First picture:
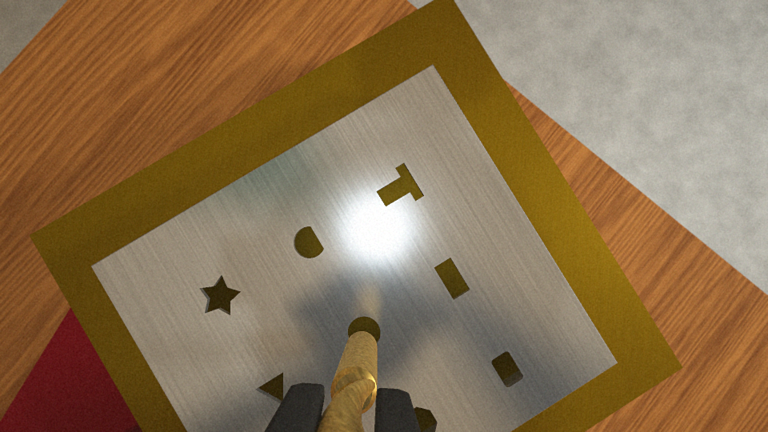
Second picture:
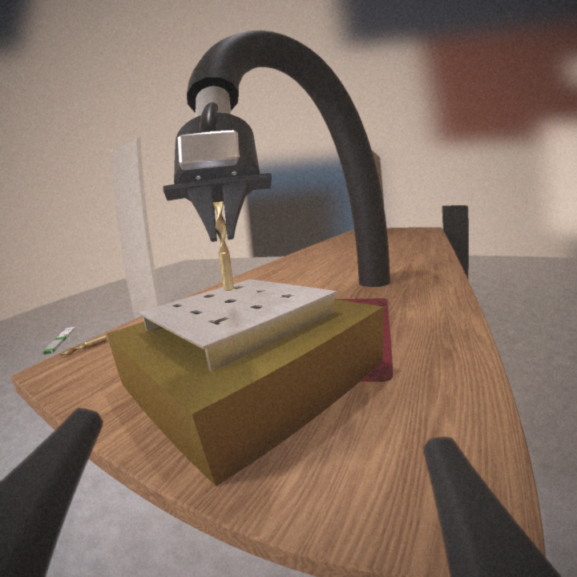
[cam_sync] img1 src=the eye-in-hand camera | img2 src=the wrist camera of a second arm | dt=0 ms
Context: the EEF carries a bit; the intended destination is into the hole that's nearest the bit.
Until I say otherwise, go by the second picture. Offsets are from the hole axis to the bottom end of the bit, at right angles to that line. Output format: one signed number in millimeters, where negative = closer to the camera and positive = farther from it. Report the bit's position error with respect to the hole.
0.8

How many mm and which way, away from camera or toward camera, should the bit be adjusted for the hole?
0.8 mm toward the camera.

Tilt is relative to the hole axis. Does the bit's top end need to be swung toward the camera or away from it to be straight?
The top end needs to be swung away from the camera.

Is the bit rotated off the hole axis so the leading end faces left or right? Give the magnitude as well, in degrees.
0°
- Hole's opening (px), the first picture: (363, 333)
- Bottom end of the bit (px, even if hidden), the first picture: (361, 346)
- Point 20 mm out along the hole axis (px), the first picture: (361, 355)
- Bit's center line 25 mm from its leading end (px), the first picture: (356, 373)
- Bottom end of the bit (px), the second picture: (228, 289)
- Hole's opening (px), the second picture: (230, 301)
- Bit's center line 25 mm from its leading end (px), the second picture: (225, 263)
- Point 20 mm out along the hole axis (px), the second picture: (227, 280)
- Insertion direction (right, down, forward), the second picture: [0.09, 0.97, 0.24]
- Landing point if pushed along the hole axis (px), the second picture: (230, 300)
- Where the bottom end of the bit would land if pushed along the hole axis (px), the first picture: (363, 335)

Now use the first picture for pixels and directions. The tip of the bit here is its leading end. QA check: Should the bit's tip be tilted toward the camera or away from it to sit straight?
The tip should be tilted 5° toward the camera.
